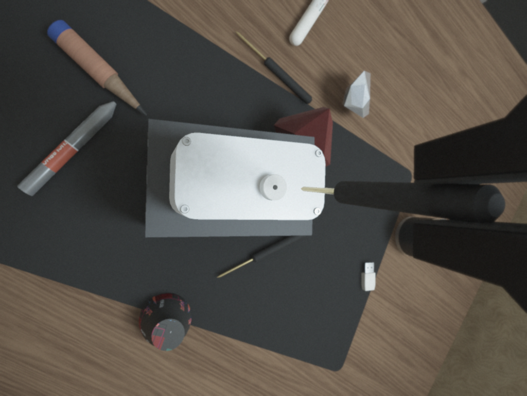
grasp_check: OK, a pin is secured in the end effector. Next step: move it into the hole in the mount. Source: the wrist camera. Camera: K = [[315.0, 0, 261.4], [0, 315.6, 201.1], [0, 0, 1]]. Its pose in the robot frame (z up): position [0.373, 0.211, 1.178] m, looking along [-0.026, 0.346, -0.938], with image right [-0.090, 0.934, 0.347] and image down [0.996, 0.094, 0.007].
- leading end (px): (300, 188)
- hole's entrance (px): (275, 187)
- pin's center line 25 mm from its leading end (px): (323, 190)
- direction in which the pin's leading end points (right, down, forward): [-0.31, -0.08, 0.95]
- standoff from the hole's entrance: 15 mm
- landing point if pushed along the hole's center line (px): (288, 189)
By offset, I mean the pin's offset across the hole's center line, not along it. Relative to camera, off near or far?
Far
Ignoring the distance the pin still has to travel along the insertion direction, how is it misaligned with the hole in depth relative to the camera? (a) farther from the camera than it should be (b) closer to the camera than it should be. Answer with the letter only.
a
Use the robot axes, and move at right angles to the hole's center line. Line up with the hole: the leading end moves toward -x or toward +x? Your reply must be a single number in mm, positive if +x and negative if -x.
0
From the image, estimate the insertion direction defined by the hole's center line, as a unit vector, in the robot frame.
[0.00, 0.00, -1.00]
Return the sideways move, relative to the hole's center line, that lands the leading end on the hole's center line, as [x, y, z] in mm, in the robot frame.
[-0.3, -8.7, 0.0]
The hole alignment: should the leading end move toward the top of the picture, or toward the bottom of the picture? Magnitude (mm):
2 mm up
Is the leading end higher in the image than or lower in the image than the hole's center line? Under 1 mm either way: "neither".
lower
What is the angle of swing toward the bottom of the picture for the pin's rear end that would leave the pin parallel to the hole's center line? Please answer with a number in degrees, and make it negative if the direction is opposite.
-4
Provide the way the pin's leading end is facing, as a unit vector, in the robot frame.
[-0.07, 0.03, -1.00]
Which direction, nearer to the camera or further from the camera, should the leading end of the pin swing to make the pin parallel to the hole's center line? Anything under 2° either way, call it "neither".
nearer
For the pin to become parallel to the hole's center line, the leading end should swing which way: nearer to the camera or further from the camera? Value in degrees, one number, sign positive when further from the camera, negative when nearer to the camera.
-3
